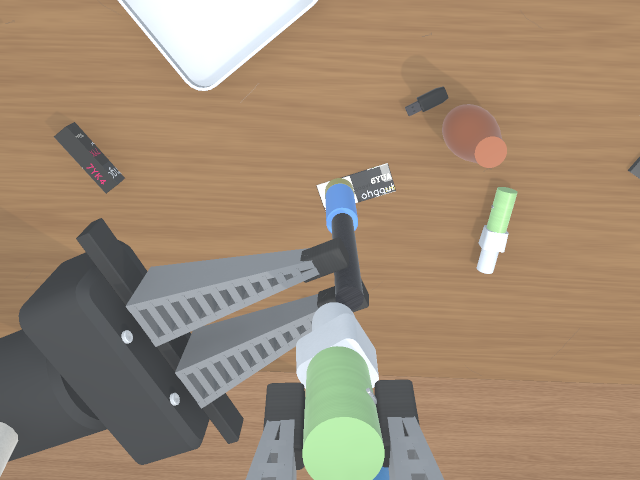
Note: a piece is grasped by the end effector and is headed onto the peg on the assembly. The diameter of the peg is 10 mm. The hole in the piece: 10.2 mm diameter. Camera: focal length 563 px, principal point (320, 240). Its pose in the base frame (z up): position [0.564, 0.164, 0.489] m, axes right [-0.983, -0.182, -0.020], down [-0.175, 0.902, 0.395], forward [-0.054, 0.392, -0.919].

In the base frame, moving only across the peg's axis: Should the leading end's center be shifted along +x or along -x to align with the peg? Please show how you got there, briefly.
Move right ≈ 6.1 mm, along [-0.97, -0.26, -0.02]
Move to the far side ≈ -7.1 mm, along [-0.26, 0.97, -0.05]
x: 6.1 × -0.97 + -7.1 × -0.26 = -4.1 mm
Answer: -x

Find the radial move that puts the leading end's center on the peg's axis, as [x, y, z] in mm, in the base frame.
[-4.1, -8.4, 0.2]

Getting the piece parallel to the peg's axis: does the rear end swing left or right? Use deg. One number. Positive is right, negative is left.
-1

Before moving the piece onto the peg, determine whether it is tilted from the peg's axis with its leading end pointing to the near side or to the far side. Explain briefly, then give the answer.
Leading end at (333, 322)
50 mm back along its center line: (338, 388)
If it were straight, that would be at (338, 426)
The difference has a component of 34.0 px to the near side
At about 2.85 px/mm, that's 34.0 / 2.85 = 11.9 mm
Its rear end leans asin(11.9 / 50) = 14° that way, so its leading end points to the far side
Answer: far side

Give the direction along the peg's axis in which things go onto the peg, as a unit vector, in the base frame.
[0.03, -0.04, -1.00]

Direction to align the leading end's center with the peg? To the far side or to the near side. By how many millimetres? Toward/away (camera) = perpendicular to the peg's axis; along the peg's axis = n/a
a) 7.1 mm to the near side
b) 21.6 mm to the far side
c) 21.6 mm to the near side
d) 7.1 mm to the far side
a

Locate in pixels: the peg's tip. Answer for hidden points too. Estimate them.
(349, 298)

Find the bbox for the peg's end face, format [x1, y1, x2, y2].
[335, 286, 363, 310]

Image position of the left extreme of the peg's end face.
(335, 299)

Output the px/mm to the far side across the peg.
2.4

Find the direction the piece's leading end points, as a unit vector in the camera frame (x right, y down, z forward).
[0.00, -0.21, 0.98]

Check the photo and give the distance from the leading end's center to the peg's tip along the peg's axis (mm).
4.0

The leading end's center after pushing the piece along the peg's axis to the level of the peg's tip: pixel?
(333, 316)

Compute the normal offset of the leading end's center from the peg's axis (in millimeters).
9.4
